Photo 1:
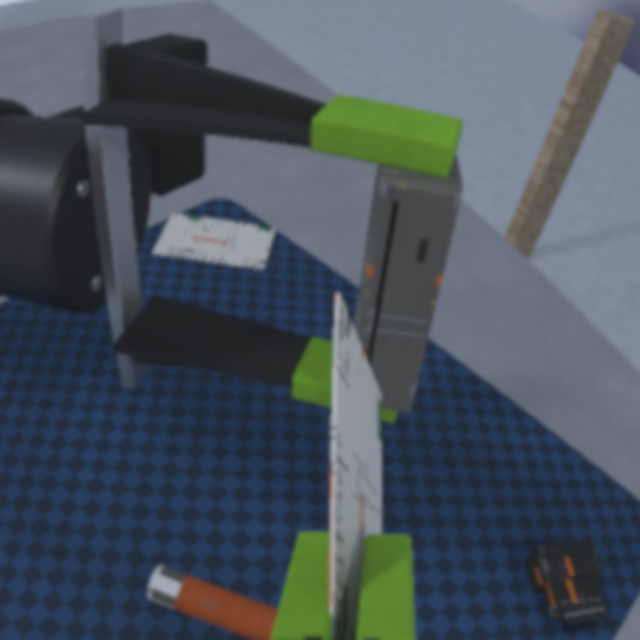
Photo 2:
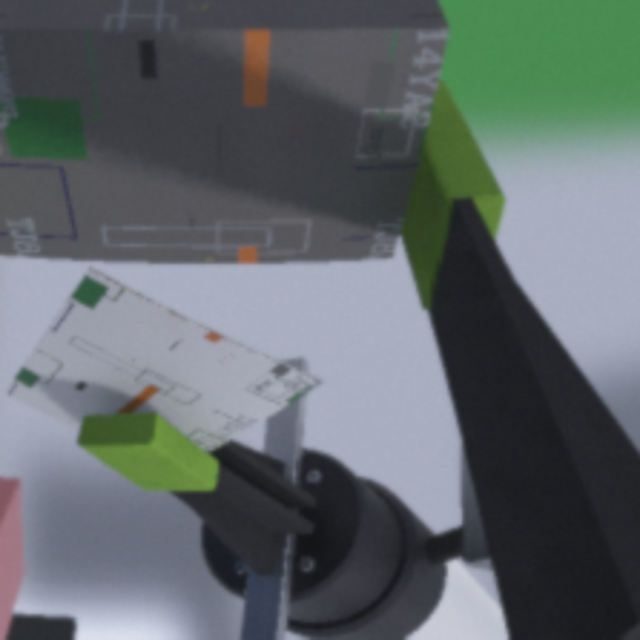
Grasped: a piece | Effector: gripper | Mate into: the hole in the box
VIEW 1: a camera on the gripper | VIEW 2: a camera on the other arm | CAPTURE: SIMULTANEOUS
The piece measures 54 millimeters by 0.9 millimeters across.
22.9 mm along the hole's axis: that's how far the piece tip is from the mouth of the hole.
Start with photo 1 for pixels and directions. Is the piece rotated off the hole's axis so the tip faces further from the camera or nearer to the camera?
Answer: Nearer

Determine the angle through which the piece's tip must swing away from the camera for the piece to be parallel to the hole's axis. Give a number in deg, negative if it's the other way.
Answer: +25

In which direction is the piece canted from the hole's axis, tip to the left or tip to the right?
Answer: Left

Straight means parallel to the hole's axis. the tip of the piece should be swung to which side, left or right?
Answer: right

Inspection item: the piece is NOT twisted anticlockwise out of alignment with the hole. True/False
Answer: False

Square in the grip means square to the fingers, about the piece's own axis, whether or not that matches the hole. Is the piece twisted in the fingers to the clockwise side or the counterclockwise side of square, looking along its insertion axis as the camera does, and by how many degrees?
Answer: the counterclockwise side, 8 degrees

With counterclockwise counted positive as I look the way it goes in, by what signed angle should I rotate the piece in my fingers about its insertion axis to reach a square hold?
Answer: -8°
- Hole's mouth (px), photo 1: (380, 294)
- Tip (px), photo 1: (361, 350)
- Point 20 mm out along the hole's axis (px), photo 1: (377, 342)
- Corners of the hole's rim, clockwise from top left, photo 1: (392, 203), (398, 204), (370, 370), (365, 369)
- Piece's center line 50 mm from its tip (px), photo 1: (360, 571)
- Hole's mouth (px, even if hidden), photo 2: (212, 250)
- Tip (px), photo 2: (209, 329)
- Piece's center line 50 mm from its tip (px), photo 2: (127, 401)
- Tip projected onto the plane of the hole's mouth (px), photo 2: (208, 265)
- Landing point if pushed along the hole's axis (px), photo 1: (366, 294)
